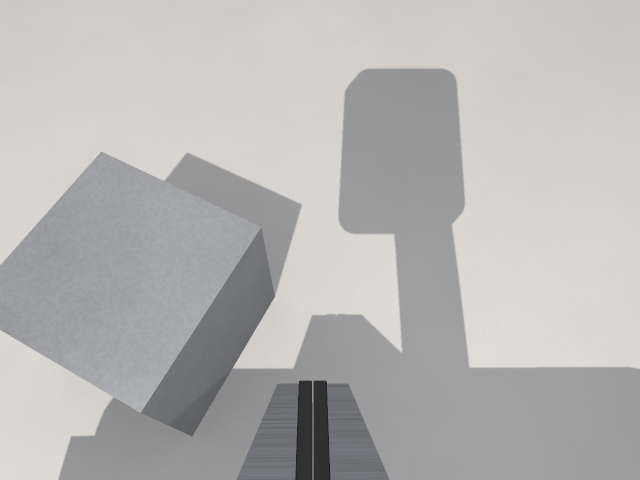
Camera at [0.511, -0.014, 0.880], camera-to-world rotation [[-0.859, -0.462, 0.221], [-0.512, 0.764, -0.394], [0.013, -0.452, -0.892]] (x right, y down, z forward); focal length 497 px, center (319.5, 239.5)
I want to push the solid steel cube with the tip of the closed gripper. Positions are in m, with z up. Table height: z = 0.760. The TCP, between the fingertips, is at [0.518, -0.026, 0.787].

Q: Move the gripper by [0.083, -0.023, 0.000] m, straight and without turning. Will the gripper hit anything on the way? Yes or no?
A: Yes
